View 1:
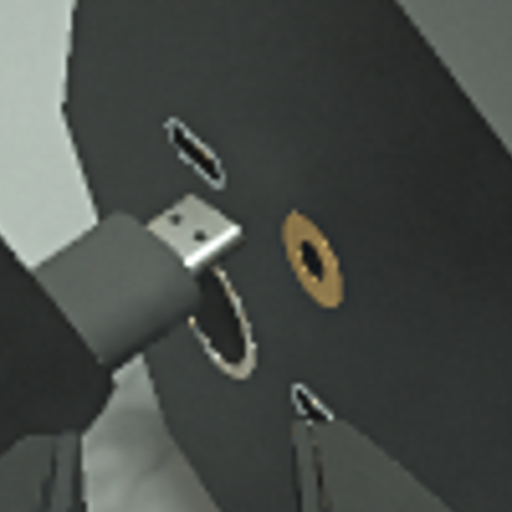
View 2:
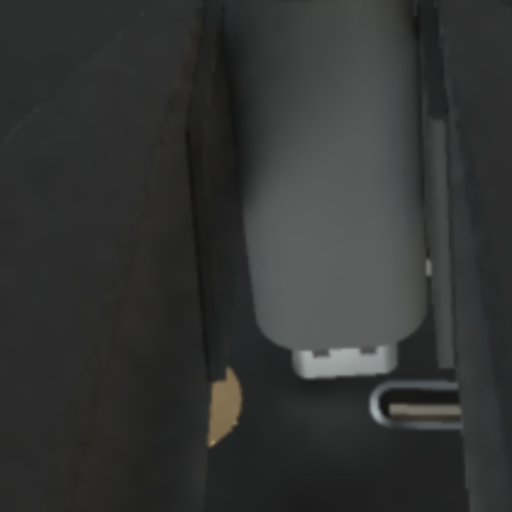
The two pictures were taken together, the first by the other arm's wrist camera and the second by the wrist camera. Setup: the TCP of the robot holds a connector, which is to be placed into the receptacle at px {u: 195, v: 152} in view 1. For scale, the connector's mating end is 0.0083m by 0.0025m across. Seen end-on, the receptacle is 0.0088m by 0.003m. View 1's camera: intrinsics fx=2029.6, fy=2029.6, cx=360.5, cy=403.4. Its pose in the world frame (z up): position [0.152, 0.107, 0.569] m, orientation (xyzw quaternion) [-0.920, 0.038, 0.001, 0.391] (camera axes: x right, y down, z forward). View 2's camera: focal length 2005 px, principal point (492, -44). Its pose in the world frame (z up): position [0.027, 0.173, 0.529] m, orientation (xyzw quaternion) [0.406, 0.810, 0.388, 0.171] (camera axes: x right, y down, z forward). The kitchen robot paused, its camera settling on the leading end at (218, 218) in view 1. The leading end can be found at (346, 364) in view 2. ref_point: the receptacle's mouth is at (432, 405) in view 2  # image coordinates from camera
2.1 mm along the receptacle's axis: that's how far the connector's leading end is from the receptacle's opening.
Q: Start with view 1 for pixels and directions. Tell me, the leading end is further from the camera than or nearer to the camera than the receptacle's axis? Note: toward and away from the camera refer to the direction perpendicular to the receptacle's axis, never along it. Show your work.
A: View 1: leading end at (218, 218), receptacle at (195, 152)
View 2: leading end at (346, 364), receptacle at (432, 405)
Let g be the gap along the axis, d the offset away from view 1's camera, and s the offset downward in view 1
s ≈ 6.4 mm
In view 1 it looks 0.5 mm out along the axis: 0.93 g + 0.38 d - 0.01 s = 0.5
In view 2 it looks -7.3 mm across the axis (right is positive): 0.61 d - 0.79 s = -7.3
Solving: g = 2.1 mm, d = -3.7 mm
Answer: nearer
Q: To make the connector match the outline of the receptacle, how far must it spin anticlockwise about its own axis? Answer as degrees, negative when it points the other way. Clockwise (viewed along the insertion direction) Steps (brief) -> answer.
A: Across its leading end, its midline runs from (215, 208) to (221, 228)
Matched to the receptacle, that would run from (216, 208) to (221, 228)
So it's rolled about 2° anticlockwise
Answer: -2
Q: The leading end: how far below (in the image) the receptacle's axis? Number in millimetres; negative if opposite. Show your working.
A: Leading end at (218, 218), receptacle at (195, 152)
Gap along the axis ≈ 2.1 mm
Pushed straight in, it lands at (237, 209)
Its miss has a component of 69.4 px toward the bottom of the picture
Scale that way ≈ 10.85 px/mm
Offset = 69.4 / 10.85 = 6.4 mm
Answer: 6.4
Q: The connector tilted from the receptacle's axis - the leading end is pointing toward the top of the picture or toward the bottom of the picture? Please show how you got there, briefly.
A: Leading end at (218, 218)
10 mm back along its center line: (133, 277)
If it were straight, that would be at (124, 260)
The difference has a component of 19.3 px toward the bottom of the picture
At about 11.17 px/mm, that's 19.3 / 11.17 = 1.7 mm
Its back end leans asin(1.7 / 10) = 10° that way, so its leading end points toward the top of the picture
Answer: up
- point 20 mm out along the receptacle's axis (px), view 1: (5, 234)
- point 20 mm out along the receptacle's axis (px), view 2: (458, 275)
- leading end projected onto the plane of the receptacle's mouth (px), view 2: (344, 376)
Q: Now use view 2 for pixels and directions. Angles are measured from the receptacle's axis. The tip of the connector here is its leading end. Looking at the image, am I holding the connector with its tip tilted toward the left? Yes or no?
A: No
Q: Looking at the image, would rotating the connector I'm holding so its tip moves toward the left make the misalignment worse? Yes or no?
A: No
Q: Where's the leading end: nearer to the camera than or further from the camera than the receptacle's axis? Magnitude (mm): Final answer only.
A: further, 1.3 mm
